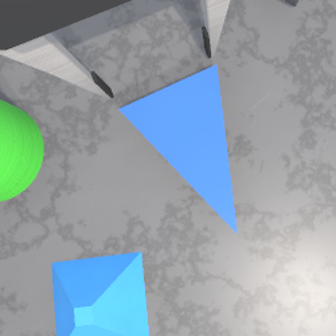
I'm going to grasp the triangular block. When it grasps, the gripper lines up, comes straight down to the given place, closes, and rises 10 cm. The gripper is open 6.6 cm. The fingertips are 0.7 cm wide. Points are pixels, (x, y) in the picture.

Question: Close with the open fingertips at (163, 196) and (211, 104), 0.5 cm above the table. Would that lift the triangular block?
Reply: No
